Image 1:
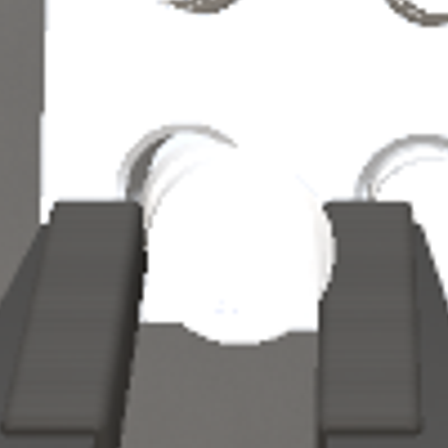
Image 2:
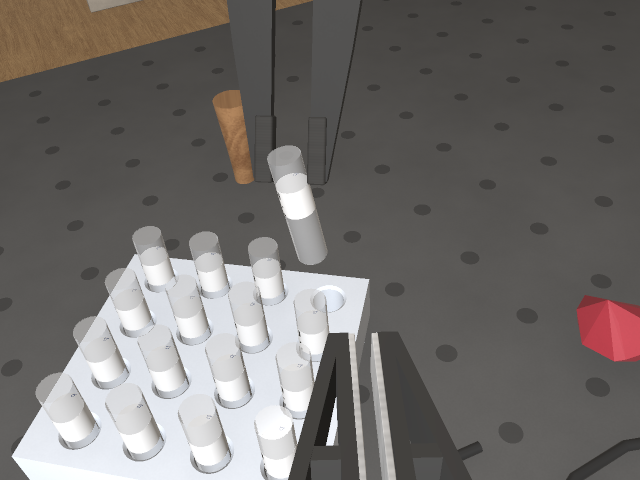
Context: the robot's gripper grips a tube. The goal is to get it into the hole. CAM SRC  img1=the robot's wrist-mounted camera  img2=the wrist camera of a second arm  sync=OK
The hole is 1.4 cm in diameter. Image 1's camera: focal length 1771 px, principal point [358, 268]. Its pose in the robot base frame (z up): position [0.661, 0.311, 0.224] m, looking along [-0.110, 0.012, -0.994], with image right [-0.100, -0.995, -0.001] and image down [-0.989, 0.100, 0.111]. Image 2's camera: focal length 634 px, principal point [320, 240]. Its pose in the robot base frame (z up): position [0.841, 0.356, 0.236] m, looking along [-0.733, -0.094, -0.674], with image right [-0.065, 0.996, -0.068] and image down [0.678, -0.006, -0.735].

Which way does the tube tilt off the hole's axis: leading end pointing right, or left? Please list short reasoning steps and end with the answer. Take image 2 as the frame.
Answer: Leading end at [313, 255]
50 mm back along its center line: [284, 158]
If it were straight, that would be at [302, 157]
The difference has a component of 18.0 px left
At about 2.72 px/mm, that's 18.0 / 2.72 = 6.6 mm
Its tail end leans asin(6.6 / 50) = 8° that way, so its leading end points right
=> right

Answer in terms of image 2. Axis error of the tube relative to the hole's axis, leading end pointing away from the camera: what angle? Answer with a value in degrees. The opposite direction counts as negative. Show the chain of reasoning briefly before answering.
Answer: Leading end at [313, 255]
50 mm back along its center line: [284, 158]
If it were straight, that would be at [302, 157]
The difference has a component of 1.4 px farther from the camera
At about 1.57 px/mm, that's 1.4 / 1.57 = 0.9 mm
Its tail end leans asin(0.9 / 50) = 1° that way, so its leading end points closer to the camera
=> -1

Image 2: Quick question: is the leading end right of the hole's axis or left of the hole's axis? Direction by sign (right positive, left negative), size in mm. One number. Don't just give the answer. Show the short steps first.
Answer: Leading end at [313, 255], hole at [328, 298]
Gap along the axis ≈ 27.5 mm
Pushed straight in, it lands at [317, 299]
Its miss has a component of 10.5 px left
Scale that way ≈ 2.22 px/mm
Offset = 10.5 / 2.22 = 4.7 mm
=> -4.7
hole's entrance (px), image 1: [186, 194]
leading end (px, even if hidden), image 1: [206, 205]
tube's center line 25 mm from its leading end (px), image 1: [220, 224]
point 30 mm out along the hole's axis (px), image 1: [155, 216]
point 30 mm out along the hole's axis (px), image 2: [323, 250]
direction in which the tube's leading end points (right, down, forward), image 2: [0.20, 0.73, 0.66]
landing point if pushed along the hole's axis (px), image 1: [227, 187]

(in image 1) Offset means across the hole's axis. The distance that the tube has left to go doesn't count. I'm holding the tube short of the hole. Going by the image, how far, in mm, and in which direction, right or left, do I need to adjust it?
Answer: 4.7 mm, left

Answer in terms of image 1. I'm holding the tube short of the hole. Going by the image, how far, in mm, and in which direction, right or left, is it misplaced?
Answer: 4.7 mm, right
